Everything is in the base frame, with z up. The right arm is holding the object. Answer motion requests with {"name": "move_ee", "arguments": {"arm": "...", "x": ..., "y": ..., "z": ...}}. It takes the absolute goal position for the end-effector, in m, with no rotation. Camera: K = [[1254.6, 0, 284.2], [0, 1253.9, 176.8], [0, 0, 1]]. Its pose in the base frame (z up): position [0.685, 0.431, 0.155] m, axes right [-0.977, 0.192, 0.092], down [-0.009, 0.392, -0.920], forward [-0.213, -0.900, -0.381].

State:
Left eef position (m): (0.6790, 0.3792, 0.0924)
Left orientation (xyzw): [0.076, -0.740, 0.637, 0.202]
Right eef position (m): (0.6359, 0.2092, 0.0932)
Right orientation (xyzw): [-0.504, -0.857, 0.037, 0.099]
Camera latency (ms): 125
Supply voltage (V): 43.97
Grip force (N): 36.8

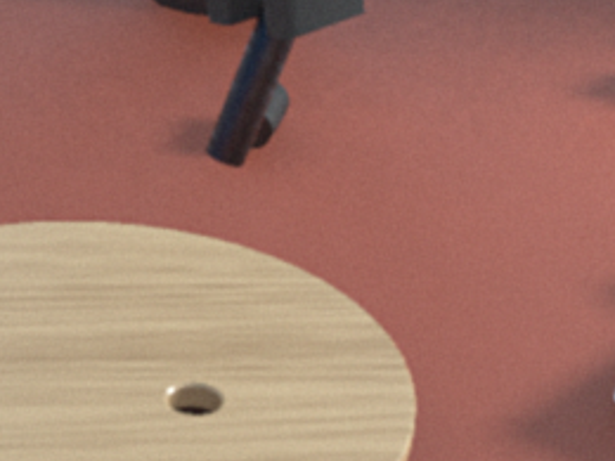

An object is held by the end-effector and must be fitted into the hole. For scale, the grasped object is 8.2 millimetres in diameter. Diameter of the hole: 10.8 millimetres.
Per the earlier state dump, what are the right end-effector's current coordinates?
(0.6359, 0.2092, 0.0932)

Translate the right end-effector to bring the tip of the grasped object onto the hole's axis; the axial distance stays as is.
{"name": "move_ee", "arguments": {"arm": "right", "x": 0.6408, "y": 0.2247, "z": 0.0932}}
